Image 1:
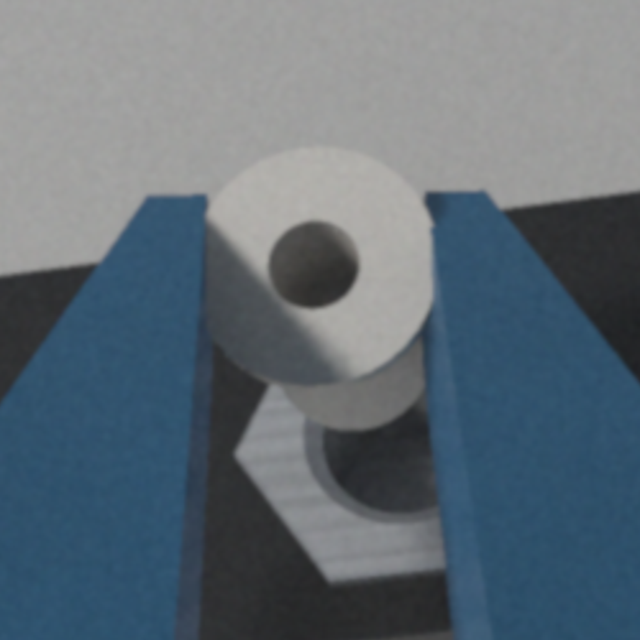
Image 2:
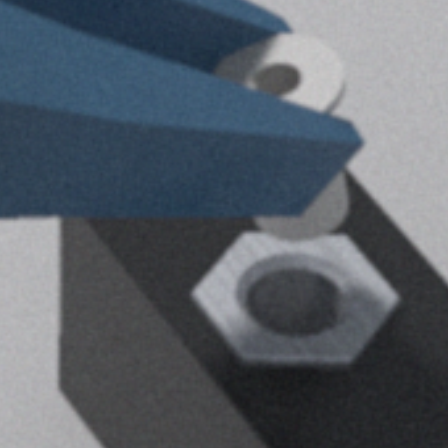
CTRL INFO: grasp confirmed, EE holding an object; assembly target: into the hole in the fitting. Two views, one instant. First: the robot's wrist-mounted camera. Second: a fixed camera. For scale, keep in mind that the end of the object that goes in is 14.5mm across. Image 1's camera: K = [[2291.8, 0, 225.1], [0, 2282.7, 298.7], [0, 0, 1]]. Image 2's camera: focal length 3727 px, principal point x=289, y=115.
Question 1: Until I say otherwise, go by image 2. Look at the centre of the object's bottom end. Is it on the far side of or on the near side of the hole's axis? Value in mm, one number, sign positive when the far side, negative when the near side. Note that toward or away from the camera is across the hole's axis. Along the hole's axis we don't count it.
3.4
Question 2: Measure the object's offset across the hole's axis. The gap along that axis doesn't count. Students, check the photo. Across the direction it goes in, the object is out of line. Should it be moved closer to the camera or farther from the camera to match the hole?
Closer
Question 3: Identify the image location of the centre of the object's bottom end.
x=300, y=207
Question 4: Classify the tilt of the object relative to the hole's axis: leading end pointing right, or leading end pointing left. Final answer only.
Right
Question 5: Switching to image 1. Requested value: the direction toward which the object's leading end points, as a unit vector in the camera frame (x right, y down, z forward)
[0.16, 0.27, 0.95]
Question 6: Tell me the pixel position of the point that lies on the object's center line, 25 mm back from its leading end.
x=318, y=274
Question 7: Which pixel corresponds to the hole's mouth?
x=401, y=431
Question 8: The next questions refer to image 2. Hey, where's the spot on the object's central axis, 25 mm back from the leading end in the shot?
x=280, y=93
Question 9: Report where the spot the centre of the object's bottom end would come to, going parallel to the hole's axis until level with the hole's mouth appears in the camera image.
x=296, y=279
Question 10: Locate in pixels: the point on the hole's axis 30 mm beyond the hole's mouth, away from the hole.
x=305, y=151
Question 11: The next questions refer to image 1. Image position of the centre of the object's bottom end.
x=353, y=351
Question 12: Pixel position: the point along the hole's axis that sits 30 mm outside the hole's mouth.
x=371, y=293
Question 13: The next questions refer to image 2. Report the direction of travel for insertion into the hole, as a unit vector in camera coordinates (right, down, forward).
[-0.05, 0.75, 0.66]
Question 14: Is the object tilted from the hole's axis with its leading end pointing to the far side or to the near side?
Far side
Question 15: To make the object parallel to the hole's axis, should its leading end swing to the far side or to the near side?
Near side
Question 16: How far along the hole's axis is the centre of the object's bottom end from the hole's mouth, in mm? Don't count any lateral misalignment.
15.4 mm
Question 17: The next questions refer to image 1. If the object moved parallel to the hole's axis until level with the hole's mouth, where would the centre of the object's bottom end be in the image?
x=369, y=418
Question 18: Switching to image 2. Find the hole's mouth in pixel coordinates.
x=295, y=294
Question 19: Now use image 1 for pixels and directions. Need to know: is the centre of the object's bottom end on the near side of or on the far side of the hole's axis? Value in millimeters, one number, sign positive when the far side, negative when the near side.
2.1
